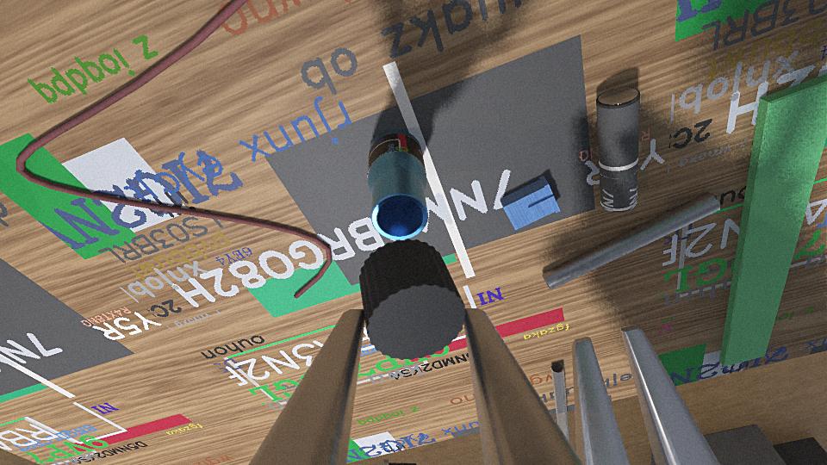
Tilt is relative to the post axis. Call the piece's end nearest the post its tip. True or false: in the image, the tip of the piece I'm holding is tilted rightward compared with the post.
False
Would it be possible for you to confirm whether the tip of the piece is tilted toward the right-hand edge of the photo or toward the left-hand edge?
It is tilted toward the left-hand edge.
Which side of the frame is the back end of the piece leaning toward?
Right
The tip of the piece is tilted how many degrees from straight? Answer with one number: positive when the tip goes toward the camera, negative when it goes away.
-5.6°
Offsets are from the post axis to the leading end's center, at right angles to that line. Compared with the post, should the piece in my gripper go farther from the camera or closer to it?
It should go closer to the camera.
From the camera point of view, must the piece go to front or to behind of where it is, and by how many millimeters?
To front, 4 mm
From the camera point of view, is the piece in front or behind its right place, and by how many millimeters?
Behind, 4 mm
